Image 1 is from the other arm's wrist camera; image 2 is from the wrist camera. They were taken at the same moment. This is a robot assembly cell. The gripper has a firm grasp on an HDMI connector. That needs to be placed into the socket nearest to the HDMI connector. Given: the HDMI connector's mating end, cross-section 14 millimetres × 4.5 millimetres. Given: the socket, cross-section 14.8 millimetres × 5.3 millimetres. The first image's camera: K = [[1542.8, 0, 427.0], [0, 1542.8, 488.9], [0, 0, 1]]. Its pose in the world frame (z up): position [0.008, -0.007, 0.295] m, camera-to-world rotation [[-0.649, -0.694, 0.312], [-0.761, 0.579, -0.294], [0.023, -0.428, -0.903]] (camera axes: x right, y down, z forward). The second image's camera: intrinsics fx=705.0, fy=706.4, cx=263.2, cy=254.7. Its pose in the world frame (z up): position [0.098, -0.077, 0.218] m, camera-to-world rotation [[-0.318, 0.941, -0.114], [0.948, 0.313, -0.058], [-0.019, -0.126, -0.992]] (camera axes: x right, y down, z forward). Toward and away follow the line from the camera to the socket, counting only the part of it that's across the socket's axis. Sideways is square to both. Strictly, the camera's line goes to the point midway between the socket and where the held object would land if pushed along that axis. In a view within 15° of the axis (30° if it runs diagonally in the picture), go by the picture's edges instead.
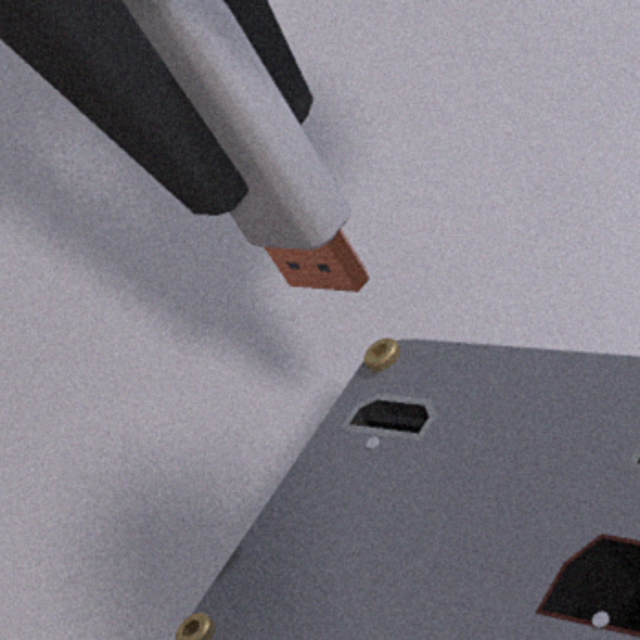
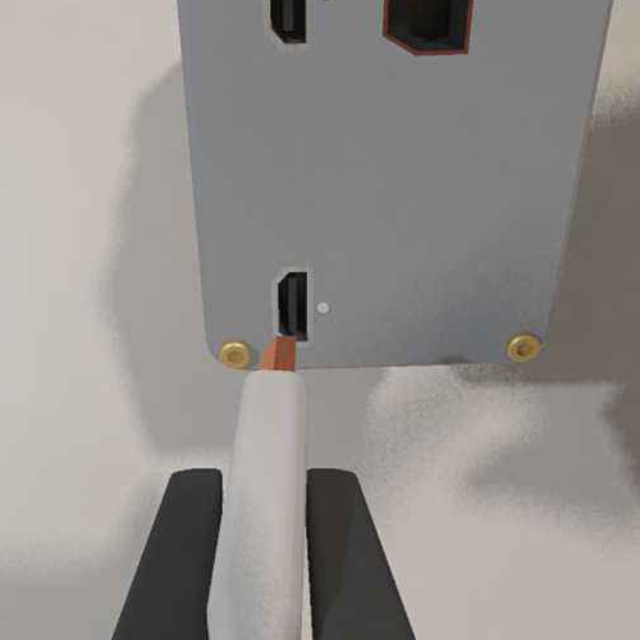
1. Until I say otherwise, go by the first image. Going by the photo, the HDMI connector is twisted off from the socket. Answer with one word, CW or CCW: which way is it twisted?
CW

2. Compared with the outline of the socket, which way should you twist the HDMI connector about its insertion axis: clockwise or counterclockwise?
Twist it counterclockwise.

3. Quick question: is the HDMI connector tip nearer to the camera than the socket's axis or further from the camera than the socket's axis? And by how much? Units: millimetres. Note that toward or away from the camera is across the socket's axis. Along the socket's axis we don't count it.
Nearer, 3 mm

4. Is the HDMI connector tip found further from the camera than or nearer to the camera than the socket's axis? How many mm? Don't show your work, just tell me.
Nearer, 3 mm

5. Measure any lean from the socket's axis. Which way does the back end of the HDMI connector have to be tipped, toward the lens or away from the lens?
Toward the lens

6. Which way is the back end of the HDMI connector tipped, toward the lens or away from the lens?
Away from the lens

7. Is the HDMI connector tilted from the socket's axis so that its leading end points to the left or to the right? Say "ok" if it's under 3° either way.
Left

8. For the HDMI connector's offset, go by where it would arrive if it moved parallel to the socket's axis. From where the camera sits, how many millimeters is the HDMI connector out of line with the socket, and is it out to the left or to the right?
5 mm, to the right

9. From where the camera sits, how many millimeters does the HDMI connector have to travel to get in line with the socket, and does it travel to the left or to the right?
5 mm, to the left
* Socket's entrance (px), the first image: (391, 415)
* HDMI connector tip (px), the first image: (333, 279)
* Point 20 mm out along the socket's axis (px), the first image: (320, 324)
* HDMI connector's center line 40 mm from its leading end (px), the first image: (174, 31)
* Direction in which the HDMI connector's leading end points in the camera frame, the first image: [0.44, 0.67, 0.60]
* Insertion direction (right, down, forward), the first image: [0.48, 0.61, 0.63]
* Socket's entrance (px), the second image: (292, 307)
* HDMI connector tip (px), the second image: (279, 375)
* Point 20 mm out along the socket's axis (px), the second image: (297, 377)
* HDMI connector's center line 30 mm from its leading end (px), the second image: (263, 554)
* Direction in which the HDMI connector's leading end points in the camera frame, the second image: [0.08, -0.47, 0.88]
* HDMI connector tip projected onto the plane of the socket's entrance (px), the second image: (276, 281)
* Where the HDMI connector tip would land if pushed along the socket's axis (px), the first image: (427, 404)
